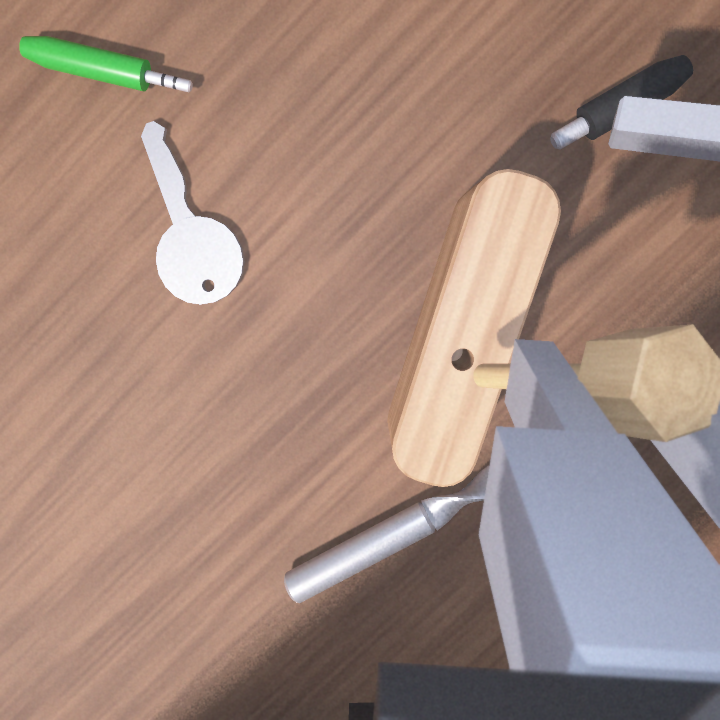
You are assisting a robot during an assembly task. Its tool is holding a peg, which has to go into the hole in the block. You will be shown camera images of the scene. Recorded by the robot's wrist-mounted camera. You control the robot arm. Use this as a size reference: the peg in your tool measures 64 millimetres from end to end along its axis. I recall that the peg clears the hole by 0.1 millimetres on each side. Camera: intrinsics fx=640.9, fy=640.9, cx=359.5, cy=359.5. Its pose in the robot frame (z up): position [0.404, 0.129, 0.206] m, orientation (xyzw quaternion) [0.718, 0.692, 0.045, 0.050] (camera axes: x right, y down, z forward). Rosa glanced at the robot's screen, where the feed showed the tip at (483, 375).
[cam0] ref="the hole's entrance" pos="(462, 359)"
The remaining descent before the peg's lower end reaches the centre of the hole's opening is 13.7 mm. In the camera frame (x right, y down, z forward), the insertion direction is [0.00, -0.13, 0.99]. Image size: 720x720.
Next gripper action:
Tilt the peg's back end 17.0 degrees left and 7.7 degrees down in the image, pivoting on its tip. Move the peg 3 mm left and 2 mm up in the image. Then guide it straight in.
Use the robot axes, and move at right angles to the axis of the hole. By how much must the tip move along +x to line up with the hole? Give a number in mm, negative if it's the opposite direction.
-2
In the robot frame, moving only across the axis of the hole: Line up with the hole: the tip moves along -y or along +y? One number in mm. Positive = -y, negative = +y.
3
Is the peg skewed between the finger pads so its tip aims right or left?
left
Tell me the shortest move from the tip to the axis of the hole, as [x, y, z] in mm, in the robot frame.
[-2.2, -2.9, 0.0]
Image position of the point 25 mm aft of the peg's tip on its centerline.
(539, 377)
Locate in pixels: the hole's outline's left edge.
(451, 359)
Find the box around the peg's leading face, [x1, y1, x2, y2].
[474, 365, 492, 385]
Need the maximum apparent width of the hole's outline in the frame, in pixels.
23
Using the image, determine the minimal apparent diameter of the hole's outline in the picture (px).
22
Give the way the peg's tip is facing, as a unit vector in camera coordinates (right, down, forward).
[-0.29, 0.01, 0.96]
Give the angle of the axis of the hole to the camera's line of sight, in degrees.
11.7
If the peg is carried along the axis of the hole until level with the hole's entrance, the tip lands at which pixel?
(473, 367)
